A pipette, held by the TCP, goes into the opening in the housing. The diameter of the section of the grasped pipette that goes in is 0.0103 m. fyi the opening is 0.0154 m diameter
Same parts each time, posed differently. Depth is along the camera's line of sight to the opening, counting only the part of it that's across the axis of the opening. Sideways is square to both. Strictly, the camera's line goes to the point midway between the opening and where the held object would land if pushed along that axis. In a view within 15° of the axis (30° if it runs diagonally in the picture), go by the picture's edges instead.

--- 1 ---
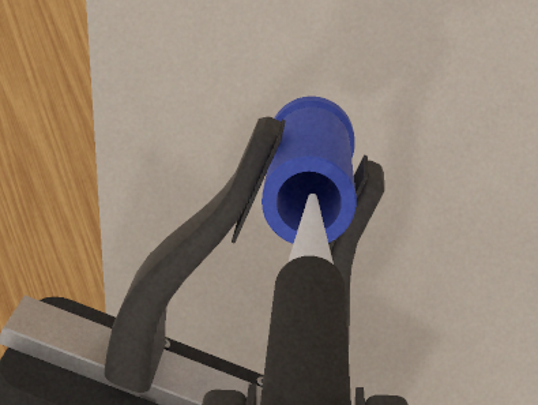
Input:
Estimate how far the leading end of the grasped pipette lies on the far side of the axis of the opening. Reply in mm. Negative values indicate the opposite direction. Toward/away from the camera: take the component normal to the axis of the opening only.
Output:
-1.3
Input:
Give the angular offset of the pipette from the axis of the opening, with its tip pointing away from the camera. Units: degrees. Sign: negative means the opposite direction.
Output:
0
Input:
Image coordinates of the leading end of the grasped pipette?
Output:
(312, 197)
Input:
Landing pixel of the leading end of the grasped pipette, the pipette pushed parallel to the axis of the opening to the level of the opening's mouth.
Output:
(312, 197)

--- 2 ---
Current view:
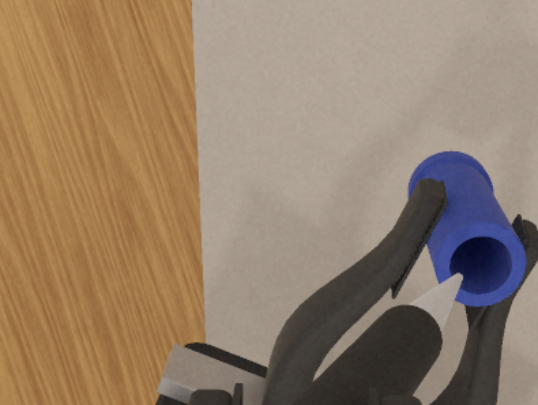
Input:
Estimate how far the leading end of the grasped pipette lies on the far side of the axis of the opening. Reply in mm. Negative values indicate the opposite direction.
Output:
-4.1
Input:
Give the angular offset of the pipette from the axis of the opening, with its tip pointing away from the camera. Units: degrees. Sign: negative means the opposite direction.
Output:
16
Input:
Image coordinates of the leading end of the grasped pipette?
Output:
(458, 277)
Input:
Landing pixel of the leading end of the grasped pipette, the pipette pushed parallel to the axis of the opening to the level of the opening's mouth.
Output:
(452, 260)

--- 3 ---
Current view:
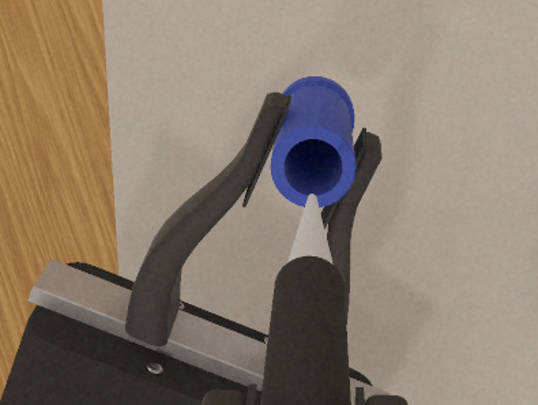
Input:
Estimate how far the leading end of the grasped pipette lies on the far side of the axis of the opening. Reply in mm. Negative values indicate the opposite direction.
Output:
0.0
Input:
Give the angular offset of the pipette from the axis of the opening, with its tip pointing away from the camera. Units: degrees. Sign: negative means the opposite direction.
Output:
0
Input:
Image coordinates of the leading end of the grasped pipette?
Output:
(312, 198)
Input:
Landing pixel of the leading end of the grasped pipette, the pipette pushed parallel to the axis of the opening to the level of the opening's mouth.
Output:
(313, 167)

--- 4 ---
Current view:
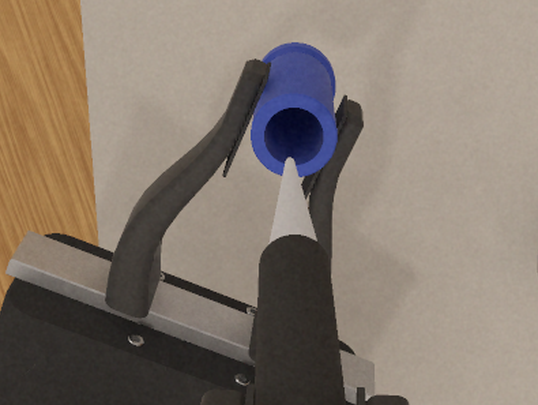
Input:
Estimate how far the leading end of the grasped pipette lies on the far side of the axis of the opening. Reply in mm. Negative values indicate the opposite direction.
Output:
-1.4
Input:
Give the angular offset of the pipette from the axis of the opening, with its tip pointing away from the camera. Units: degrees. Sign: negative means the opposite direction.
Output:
-3
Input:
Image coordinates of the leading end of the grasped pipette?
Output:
(289, 161)
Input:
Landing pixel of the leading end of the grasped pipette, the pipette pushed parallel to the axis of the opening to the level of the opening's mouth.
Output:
(291, 131)
